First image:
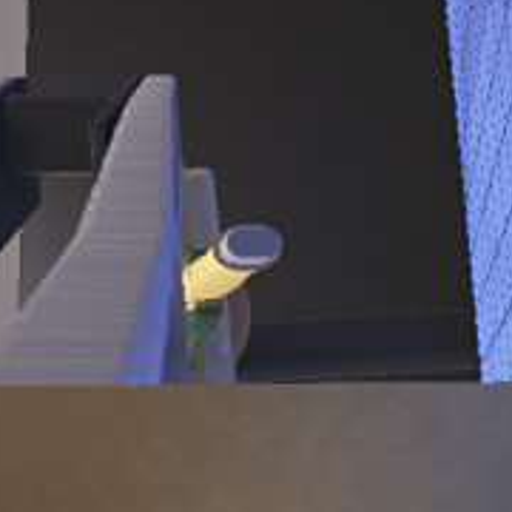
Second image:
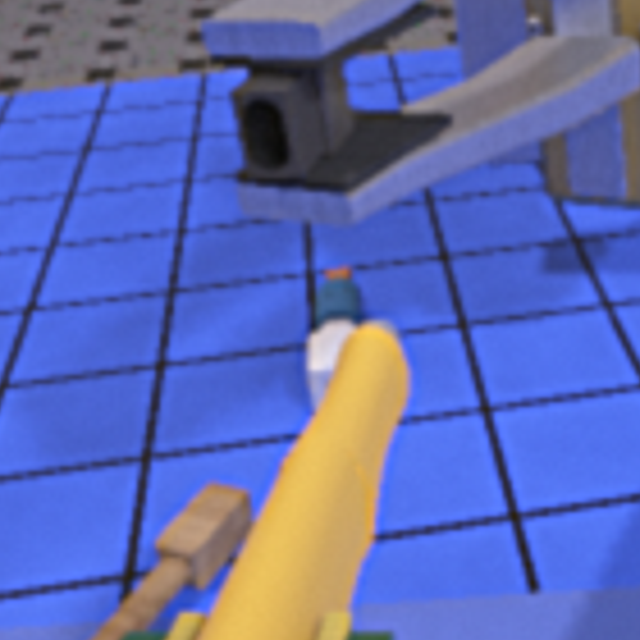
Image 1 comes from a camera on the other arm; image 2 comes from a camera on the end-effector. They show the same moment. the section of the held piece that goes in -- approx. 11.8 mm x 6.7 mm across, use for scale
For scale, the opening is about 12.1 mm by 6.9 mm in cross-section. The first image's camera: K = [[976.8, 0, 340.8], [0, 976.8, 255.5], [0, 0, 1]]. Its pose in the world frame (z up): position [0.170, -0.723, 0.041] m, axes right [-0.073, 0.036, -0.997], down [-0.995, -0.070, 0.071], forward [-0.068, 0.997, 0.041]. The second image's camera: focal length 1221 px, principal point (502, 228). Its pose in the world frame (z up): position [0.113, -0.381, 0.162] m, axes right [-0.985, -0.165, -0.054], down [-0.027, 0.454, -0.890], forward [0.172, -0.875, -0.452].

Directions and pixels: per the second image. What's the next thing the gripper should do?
Swing the held piece's rear end 9.3° left and 14.9° down in the image, pivoting on its tip. Move the held piece 23 mm left and 25 mm up in the image. Then guide it straight in.
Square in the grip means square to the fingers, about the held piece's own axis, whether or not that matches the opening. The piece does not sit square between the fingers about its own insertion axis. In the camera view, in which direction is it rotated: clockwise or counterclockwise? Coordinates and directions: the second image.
Counterclockwise
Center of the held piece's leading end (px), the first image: (253, 242)
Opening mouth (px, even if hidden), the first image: (92, 141)
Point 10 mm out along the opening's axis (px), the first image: (105, 144)
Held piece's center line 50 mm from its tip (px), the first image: (221, 270)
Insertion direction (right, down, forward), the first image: [0.02, 0.07, -1.00]
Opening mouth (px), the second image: (266, 135)
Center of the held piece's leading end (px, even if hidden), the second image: (379, 357)
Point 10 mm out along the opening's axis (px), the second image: (242, 158)
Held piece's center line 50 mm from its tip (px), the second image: (332, 488)
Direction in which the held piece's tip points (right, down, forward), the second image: [0.00, -0.17, 0.99]
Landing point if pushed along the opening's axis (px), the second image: (413, 291)
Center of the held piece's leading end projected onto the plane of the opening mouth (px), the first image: (245, 248)
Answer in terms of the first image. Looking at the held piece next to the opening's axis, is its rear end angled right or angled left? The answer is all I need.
Left
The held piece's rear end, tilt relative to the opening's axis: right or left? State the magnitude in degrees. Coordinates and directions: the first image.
Left, 13.6°
